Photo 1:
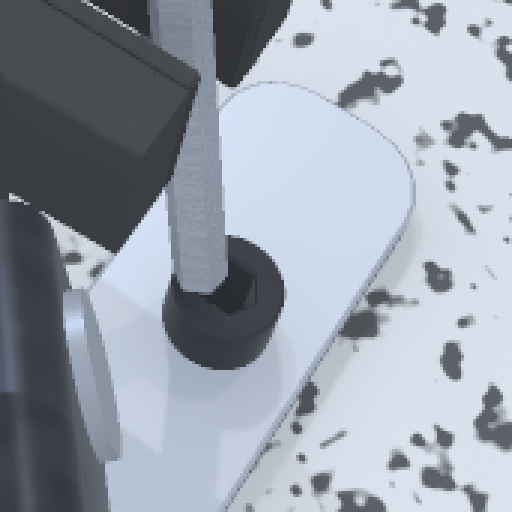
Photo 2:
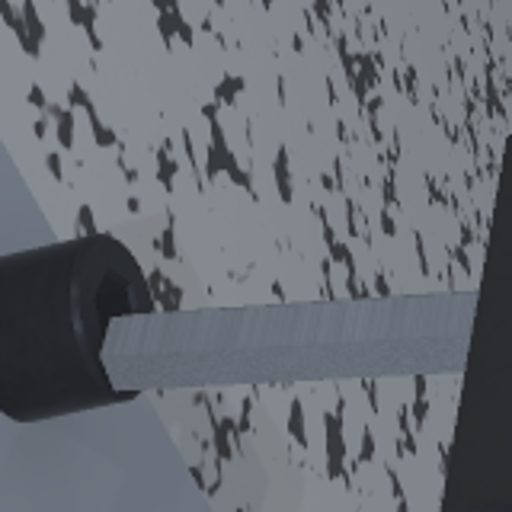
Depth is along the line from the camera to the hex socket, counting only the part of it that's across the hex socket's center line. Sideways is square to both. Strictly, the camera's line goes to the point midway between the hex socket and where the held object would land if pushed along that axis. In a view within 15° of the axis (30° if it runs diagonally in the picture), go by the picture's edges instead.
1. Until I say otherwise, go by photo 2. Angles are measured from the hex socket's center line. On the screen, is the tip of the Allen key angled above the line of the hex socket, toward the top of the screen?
Yes
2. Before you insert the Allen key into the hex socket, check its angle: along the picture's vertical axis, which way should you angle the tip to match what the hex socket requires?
Down
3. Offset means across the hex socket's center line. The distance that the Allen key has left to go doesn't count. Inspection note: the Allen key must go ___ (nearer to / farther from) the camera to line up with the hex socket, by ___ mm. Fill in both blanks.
Farther from, 2.1 mm
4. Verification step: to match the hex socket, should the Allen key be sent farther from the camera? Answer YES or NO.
YES
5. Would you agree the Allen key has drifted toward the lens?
Yes
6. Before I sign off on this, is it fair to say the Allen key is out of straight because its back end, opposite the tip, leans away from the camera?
No
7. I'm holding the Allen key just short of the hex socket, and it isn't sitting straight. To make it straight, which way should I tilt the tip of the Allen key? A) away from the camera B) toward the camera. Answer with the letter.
B
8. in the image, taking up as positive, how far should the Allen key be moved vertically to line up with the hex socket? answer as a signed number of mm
+2.7 mm
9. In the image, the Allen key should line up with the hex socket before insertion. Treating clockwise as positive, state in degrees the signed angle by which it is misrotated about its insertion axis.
-23°
